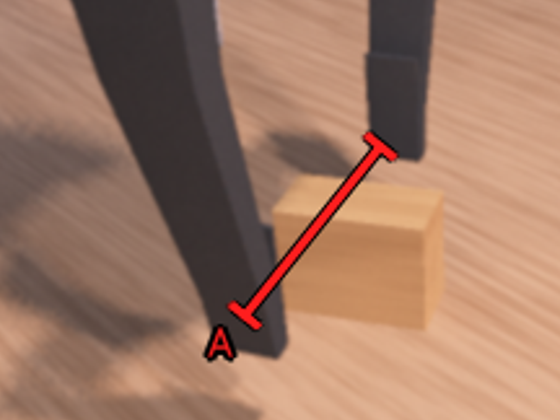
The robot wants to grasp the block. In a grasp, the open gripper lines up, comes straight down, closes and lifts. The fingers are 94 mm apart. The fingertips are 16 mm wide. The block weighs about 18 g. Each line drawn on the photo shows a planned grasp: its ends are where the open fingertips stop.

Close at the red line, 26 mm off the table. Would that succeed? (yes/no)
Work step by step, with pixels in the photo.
Open fingertips: (244, 315) and (380, 146)
Way in: clear.
The fingers overlap it by 7 mm from their tips.
Width at the pads: 21 mm
Once gripped, the pads press on it head-on.
Weight: about 18 g
Center of mass: (362, 252), 11 mm horizontally from the middle of where it's gripped
The pads can hold that.
Answer: yes
